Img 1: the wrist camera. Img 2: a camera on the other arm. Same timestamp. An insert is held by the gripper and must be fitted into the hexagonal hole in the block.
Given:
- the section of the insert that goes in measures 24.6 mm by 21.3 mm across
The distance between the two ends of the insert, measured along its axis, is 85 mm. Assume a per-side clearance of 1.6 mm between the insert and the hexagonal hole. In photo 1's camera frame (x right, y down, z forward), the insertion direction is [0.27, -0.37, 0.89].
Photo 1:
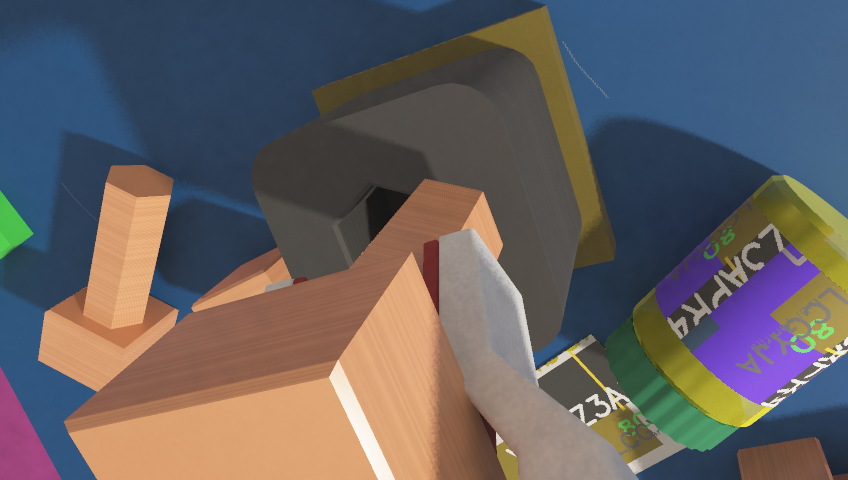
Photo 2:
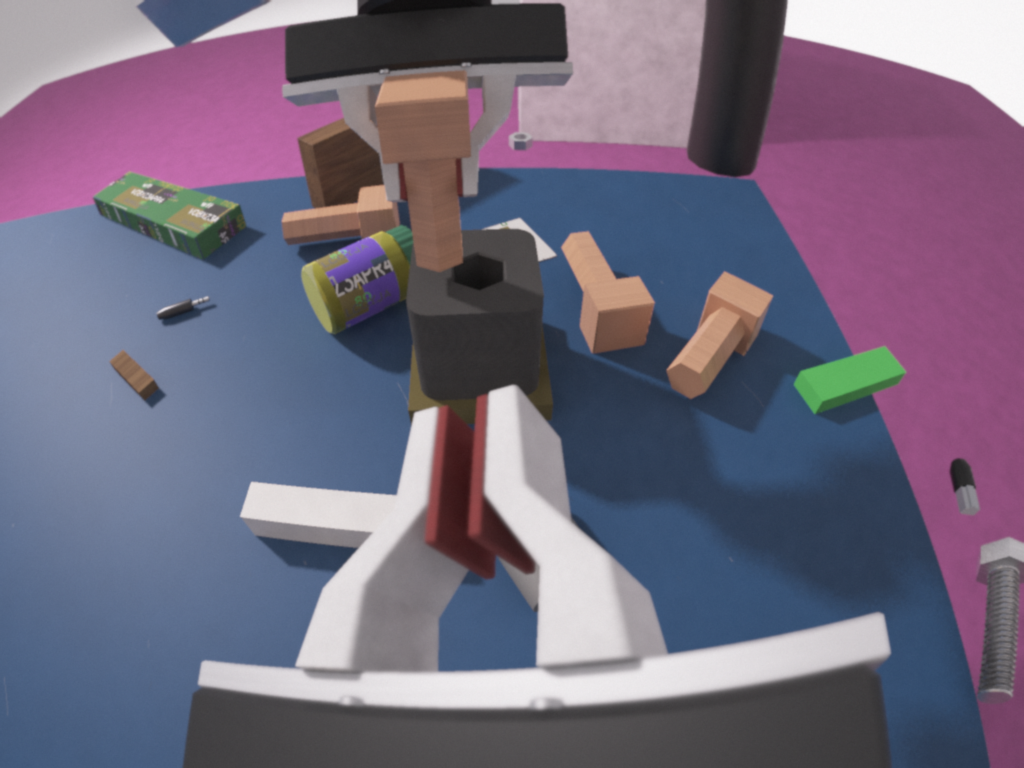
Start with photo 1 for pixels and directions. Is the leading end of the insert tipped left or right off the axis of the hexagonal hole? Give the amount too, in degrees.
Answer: Left, 1°

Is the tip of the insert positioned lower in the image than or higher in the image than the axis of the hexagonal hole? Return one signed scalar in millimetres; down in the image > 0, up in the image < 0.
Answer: -9

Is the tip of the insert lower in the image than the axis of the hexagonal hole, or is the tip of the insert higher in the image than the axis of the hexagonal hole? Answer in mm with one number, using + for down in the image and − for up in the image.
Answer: -9

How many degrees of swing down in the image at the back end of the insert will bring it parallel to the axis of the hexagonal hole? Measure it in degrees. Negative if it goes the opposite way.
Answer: -1
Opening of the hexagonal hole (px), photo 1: (391, 241)
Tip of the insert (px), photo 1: (446, 231)
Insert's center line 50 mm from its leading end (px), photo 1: (368, 358)
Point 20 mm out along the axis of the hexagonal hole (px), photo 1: (361, 277)
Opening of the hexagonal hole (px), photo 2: (478, 270)
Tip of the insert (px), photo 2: (439, 256)
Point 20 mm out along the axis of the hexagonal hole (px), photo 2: (477, 236)
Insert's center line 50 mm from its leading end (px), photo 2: (430, 161)
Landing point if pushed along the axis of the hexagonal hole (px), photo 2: (441, 275)
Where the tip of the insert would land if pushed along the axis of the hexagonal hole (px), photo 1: (458, 213)

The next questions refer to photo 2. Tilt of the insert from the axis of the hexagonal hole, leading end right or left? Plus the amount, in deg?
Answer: Right, 1°

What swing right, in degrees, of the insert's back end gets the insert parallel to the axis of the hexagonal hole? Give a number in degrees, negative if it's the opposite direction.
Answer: 1
